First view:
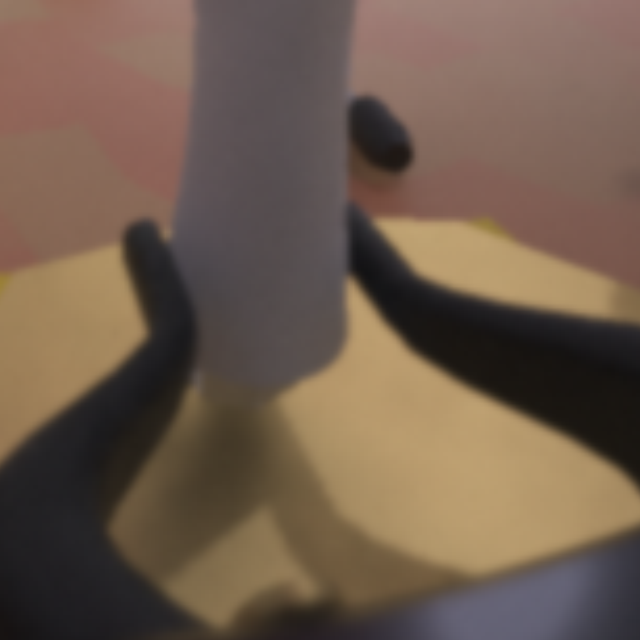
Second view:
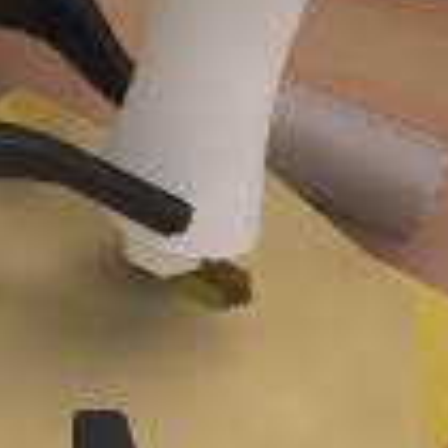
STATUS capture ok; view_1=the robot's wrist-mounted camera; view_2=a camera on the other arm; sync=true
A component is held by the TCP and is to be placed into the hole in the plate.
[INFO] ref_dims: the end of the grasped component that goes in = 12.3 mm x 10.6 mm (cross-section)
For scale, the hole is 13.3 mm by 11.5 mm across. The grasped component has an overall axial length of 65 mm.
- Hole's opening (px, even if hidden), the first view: (203, 359)
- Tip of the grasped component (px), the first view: (241, 378)
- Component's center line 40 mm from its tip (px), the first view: (272, 27)
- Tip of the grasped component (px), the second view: (161, 251)
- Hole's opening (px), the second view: (211, 281)
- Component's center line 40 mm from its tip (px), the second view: (221, 19)
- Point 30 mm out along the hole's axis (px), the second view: (264, 118)
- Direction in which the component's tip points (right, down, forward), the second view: [-0.11, 0.79, 0.60]
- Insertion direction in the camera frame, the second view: [-0.13, 0.77, 0.62]
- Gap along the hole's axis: 2.4 mm
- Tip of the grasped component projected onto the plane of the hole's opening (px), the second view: (157, 263)
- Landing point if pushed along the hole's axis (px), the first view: (239, 395)
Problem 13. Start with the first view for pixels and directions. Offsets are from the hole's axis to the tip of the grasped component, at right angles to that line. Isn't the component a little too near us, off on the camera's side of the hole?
Yes
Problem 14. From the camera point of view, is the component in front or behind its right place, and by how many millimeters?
In front, 6.9 mm
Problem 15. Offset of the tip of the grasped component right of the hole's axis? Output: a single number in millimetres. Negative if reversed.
4.4
